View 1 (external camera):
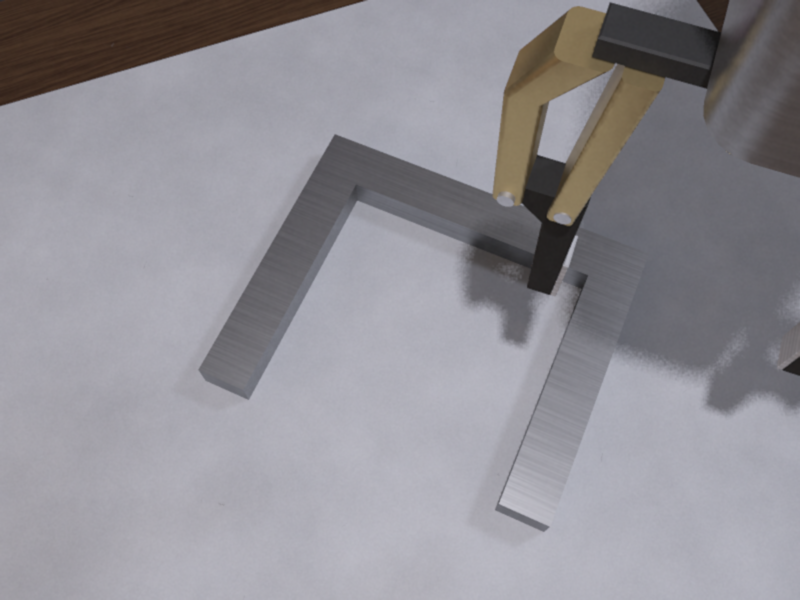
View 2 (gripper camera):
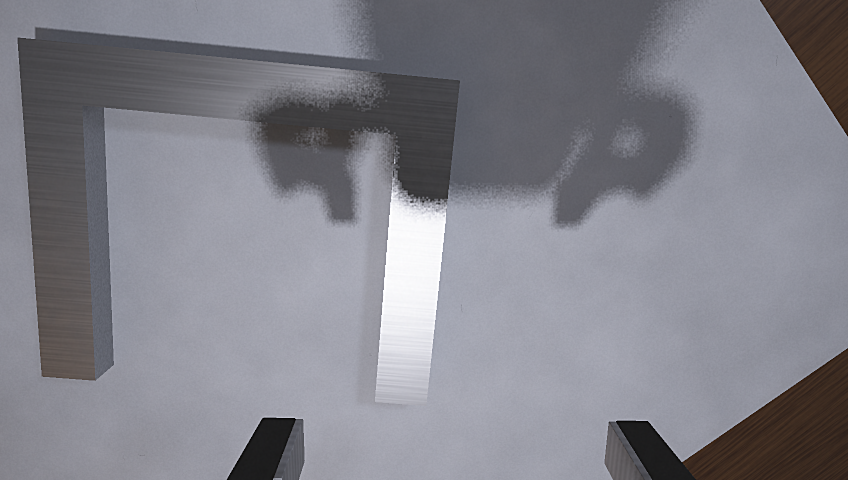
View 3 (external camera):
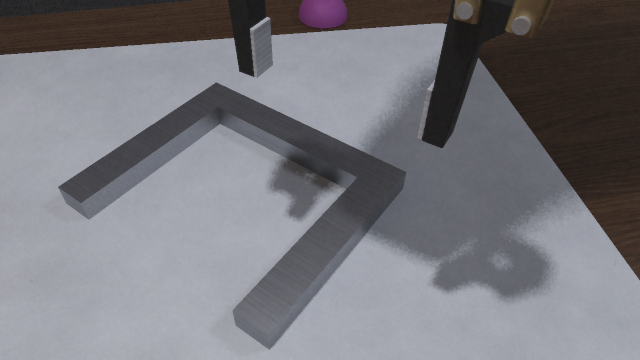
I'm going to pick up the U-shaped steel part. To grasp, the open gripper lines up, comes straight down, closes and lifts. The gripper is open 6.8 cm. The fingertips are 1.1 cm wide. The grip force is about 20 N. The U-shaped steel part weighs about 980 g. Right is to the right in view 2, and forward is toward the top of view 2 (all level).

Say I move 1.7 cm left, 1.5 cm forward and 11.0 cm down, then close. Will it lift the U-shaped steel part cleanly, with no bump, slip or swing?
No.

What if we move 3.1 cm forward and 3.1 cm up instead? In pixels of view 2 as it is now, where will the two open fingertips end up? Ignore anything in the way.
[256, 376] and [683, 380]

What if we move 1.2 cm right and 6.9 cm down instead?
[378, 323] and [575, 326]

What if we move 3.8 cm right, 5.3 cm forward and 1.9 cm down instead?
[470, 193] and [755, 197]

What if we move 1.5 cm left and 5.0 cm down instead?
[286, 347] and [505, 349]

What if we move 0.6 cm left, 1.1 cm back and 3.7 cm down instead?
[308, 398] and [540, 400]

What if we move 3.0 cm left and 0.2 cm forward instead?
[168, 434] and [473, 436]
